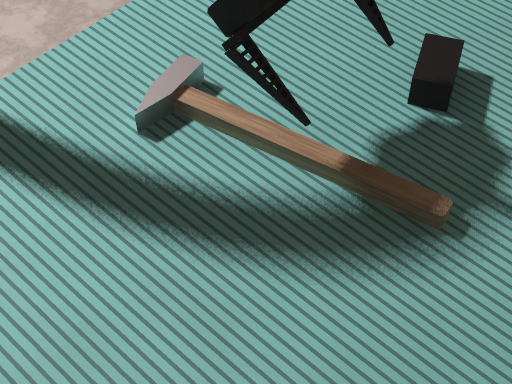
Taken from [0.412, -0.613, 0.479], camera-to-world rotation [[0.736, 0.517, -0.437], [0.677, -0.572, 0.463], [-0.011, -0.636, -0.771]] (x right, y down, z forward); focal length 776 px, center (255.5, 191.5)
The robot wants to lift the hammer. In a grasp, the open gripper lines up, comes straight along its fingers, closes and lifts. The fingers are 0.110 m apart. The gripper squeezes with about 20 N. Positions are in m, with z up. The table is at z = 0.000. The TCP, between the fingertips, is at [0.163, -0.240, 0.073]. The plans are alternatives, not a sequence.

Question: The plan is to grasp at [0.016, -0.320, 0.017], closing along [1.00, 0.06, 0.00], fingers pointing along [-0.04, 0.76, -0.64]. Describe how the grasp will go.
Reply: It's held firmly, and lifts cleanly.

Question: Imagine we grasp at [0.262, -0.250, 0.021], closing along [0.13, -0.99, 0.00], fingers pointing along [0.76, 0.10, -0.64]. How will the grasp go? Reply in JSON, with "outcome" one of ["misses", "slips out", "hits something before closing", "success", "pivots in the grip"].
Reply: {"outcome": "misses"}

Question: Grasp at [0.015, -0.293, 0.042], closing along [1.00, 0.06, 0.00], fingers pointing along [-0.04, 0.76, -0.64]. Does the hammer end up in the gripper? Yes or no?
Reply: No
